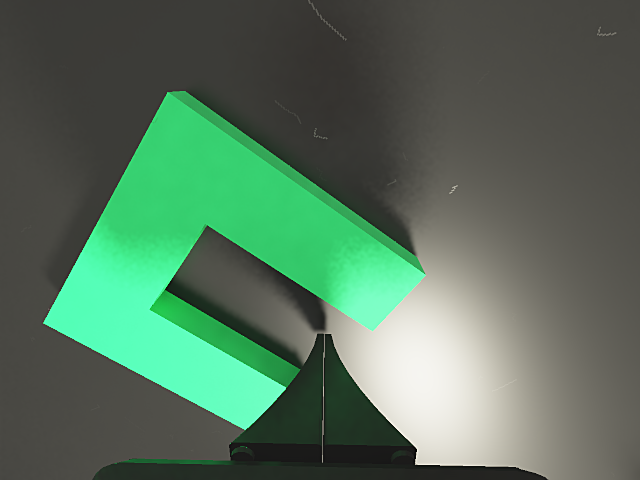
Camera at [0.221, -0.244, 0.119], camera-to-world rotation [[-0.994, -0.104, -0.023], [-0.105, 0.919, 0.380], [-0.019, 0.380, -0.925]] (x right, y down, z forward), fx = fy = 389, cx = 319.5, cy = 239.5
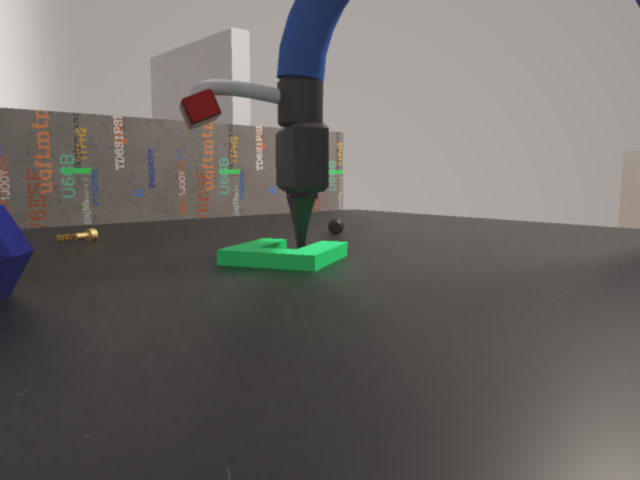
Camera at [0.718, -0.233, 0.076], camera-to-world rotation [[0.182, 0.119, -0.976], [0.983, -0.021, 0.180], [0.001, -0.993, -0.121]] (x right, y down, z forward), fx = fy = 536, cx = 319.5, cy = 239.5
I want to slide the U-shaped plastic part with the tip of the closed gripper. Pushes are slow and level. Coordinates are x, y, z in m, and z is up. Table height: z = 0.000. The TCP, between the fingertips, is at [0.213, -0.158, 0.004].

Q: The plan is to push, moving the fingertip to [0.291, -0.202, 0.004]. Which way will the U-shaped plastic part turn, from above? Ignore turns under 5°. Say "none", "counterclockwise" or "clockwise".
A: none

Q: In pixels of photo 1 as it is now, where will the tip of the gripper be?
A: [88, 200]

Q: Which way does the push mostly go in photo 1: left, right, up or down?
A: left

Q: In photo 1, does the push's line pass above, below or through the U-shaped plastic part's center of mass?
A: Through it
